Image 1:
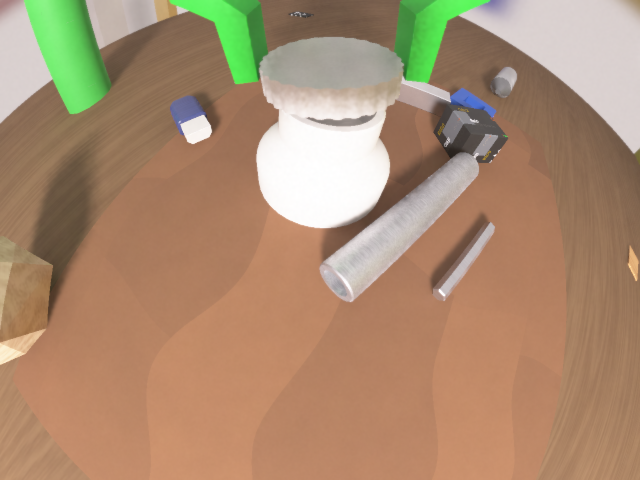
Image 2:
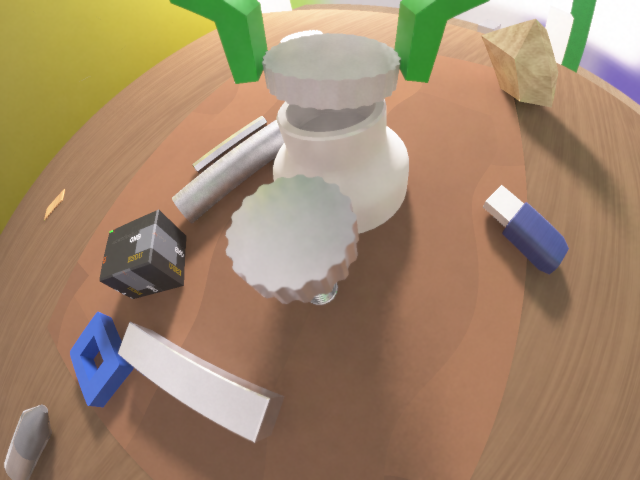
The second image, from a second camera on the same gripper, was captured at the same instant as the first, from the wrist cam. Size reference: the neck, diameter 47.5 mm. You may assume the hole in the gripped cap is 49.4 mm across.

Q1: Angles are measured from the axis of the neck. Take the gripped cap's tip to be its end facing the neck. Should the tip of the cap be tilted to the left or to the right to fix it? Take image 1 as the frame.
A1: The tip should be tilted to the left.
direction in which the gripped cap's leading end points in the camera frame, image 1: [0.02, 0.49, 0.87]
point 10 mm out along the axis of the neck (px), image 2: [326, 84]
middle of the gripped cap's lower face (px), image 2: [331, 76]
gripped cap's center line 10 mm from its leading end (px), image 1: [331, 60]
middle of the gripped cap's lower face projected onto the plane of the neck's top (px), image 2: [335, 98]
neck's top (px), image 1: [333, 100]
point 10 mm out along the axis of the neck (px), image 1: [336, 81]
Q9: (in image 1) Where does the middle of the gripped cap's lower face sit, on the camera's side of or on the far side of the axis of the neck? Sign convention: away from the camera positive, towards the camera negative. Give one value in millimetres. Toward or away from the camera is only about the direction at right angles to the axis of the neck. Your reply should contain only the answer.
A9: -5
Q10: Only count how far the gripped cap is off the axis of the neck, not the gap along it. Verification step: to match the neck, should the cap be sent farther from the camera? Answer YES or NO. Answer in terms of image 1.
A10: YES
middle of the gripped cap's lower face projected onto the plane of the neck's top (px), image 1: [328, 105]
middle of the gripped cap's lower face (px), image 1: [331, 82]
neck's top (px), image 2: [330, 104]
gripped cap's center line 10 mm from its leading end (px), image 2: [331, 55]
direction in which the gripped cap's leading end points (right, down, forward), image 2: [0.02, 0.49, 0.87]
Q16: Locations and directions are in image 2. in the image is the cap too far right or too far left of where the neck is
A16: too far right
